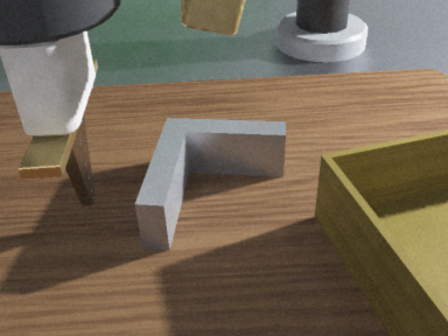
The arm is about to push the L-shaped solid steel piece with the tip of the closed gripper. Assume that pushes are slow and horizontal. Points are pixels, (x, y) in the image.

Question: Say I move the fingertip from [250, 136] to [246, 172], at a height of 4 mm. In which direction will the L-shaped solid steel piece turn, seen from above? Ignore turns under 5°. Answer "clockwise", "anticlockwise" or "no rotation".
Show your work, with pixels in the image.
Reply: In the image, it goes mostly down.
The center of mass is at [198, 164]. Projected to the push's height, it's at [200, 179].
The push's line passes right of the center of mass.
Pushing down, right of the center of mass, turns it clockwise.
Answer: clockwise
